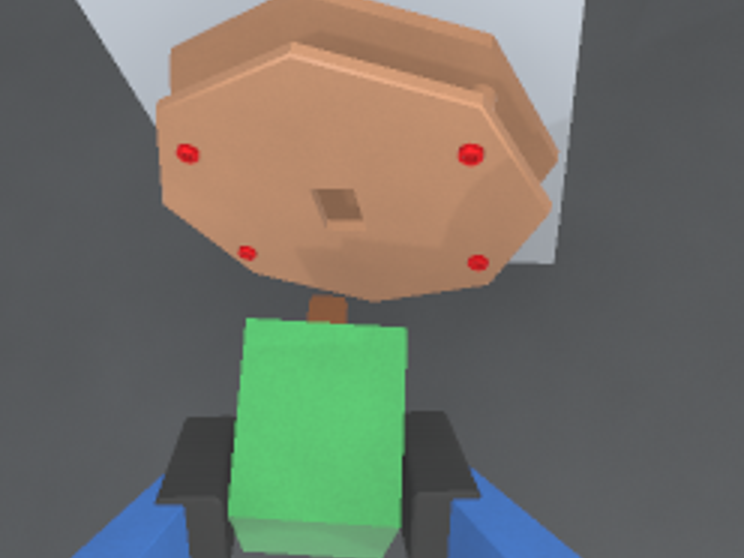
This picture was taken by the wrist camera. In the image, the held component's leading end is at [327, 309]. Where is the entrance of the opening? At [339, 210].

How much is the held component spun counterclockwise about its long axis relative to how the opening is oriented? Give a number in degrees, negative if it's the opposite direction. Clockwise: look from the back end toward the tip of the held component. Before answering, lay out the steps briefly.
Across its tip, its midline runs from [312, 308] to [342, 310]
Matched to the opening, that would run from [313, 310] to [342, 308]
So it's rolled about 14° clockwise
=> -14

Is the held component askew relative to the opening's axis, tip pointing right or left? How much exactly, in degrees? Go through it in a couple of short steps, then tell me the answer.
Tip at [327, 309]
30 mm back along its center line: [317, 472]
If it were straight, that would be at [295, 472]
The difference has a component of 20.8 px right
At about 5.99 px/mm, that's 20.8 / 5.99 = 3.5 mm
Its back end leans asin(3.5 / 30) = 7° that way, so its tip points left
=> left, 7°

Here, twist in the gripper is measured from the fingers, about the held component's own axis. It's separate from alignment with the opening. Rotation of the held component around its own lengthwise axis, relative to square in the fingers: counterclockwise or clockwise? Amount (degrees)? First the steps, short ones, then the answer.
Across its tip, its midline runs from [312, 308] to [342, 310]
Square in the fingers, that would run from [312, 308] to [342, 309]
So it's rolled about 1° clockwise
=> clockwise, 1°
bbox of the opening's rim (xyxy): [309, 188, 366, 231]
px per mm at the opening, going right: 5.4
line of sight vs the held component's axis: 62°
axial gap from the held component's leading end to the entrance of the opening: 20.3 mm
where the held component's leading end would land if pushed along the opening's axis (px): [347, 207]
